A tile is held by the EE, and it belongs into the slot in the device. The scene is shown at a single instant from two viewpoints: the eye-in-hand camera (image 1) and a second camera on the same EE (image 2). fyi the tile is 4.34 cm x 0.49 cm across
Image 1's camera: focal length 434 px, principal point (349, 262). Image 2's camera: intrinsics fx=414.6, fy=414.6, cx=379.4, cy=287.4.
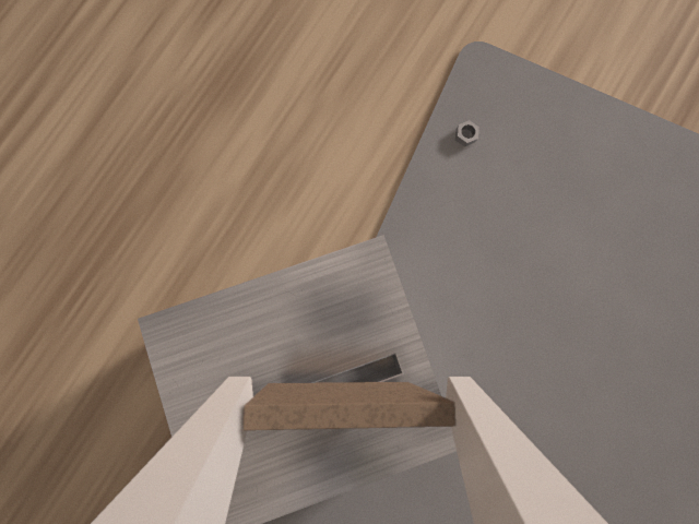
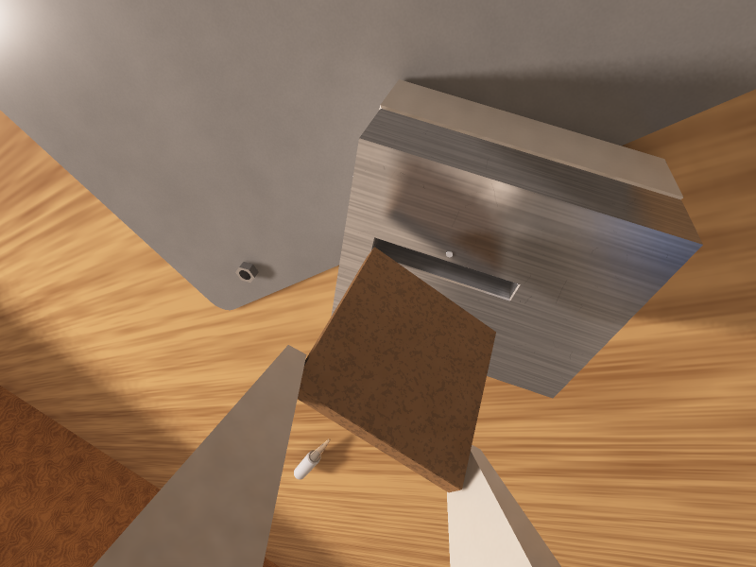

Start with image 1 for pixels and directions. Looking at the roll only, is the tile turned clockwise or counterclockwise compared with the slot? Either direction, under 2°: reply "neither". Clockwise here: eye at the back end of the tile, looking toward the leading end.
clockwise

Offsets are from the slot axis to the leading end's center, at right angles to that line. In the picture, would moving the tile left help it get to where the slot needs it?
Yes

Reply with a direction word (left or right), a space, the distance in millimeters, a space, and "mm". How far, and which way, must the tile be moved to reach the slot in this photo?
left 1.1 mm

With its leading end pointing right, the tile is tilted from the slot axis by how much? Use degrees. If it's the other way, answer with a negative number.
-3.6

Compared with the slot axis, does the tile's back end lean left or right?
right

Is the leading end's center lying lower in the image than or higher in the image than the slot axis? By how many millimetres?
higher, 0.6 mm

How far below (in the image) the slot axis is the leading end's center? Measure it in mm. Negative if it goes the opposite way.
-0.6

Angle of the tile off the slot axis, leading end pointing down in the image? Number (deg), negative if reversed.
4.0

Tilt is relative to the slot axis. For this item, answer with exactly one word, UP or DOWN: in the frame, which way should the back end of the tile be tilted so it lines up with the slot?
DOWN
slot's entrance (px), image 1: (335, 386)
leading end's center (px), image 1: (339, 390)
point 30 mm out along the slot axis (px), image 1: (334, 405)
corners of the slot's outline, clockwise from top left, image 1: (268, 399), (395, 354), (402, 373), (274, 419)
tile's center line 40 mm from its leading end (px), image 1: (349, 410)
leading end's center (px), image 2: (432, 294)
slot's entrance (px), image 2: (443, 269)
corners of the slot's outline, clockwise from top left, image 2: (375, 238), (518, 285), (509, 299), (371, 255)
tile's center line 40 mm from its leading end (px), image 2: (386, 413)
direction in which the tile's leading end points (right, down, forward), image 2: [0.35, -0.67, 0.66]
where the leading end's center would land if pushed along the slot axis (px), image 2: (438, 268)
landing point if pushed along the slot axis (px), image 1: (339, 384)

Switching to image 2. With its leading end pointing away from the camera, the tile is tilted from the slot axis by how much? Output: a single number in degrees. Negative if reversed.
-2.1
